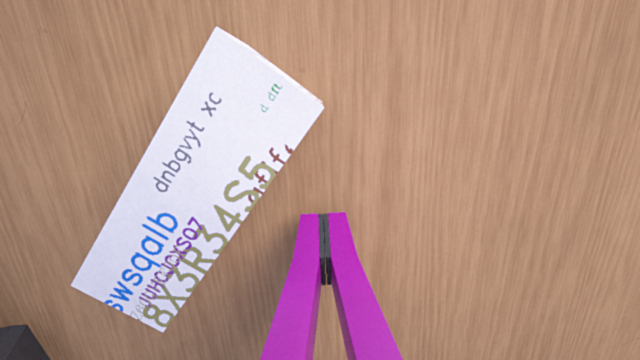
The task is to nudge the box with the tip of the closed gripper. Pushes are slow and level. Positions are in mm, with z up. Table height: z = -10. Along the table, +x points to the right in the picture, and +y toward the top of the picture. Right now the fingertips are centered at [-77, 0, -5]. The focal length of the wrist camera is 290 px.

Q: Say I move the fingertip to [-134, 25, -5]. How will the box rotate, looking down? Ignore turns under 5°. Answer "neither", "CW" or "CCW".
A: CW

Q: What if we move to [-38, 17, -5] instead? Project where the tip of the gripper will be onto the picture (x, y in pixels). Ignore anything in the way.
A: [427, 186]

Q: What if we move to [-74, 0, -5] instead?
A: [329, 228]
